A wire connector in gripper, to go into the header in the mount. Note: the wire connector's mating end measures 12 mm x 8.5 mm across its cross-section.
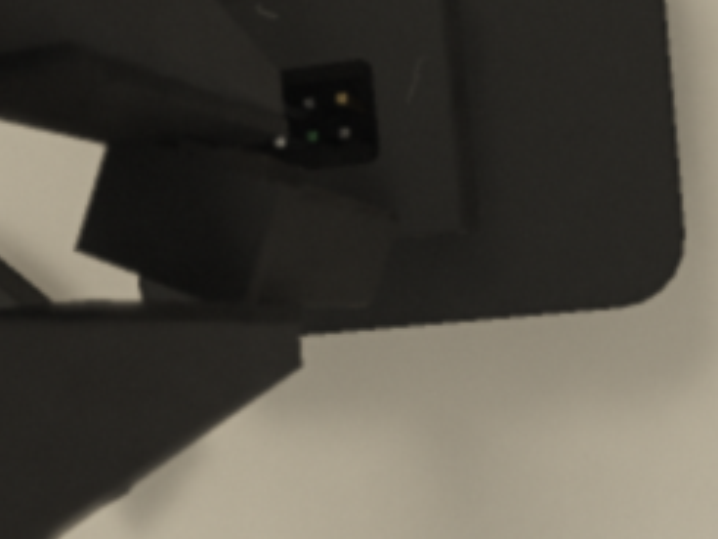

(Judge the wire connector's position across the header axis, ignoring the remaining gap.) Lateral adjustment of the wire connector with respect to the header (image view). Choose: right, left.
Left

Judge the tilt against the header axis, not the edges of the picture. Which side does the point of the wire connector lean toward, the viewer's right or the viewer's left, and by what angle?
The viewer's right, 7°

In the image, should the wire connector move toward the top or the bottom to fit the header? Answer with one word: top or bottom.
top

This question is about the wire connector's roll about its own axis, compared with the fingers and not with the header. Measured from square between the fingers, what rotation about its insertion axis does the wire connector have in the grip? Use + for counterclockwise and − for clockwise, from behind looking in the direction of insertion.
-24°

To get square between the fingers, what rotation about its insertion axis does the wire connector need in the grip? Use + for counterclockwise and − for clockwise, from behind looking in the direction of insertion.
24°

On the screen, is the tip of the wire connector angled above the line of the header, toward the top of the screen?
No

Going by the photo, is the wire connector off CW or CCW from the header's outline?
It's off 24° CW.
